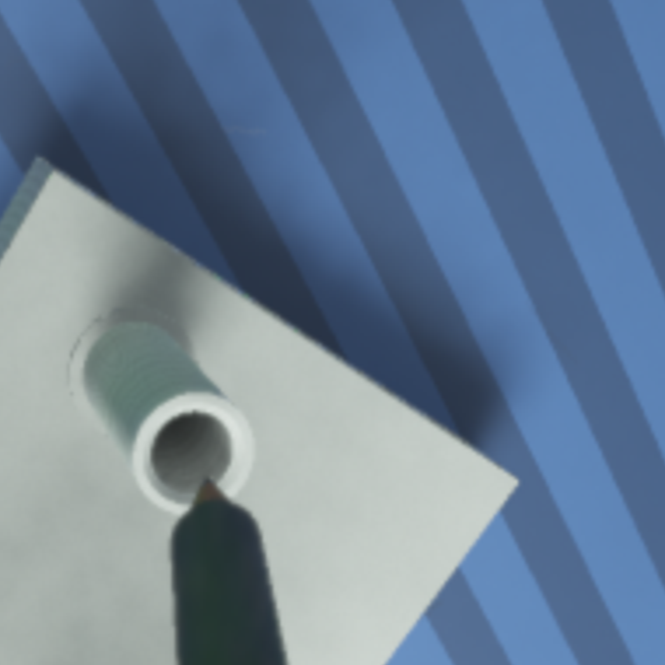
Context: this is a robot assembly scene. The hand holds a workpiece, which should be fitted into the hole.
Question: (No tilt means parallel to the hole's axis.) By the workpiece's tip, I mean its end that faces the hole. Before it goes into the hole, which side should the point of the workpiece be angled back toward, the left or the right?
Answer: It should be angled back toward the left.
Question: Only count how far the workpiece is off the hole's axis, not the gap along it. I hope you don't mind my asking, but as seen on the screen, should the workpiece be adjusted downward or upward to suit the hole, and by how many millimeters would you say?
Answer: Upward, 1 mm
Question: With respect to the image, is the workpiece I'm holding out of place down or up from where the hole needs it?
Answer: down
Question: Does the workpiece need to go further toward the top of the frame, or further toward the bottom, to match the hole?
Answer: Further toward the top
